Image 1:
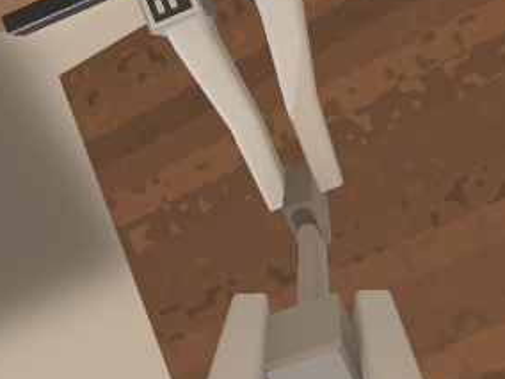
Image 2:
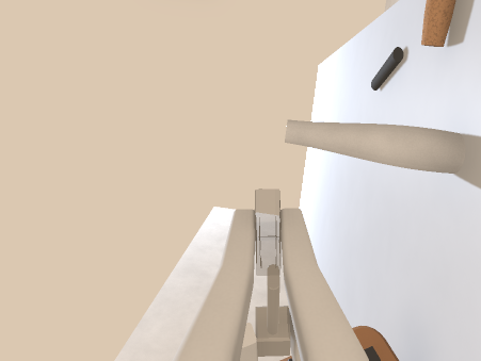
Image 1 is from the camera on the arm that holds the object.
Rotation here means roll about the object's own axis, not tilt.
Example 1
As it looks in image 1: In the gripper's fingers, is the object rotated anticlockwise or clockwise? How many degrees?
20° anticlockwise
